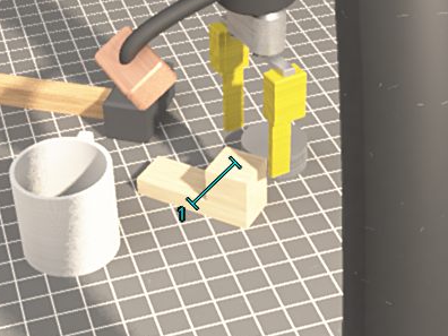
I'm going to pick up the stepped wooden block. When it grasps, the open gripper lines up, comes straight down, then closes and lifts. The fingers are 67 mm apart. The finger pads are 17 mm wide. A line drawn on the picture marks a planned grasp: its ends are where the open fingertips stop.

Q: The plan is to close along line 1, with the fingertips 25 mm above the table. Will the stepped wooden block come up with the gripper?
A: Yes
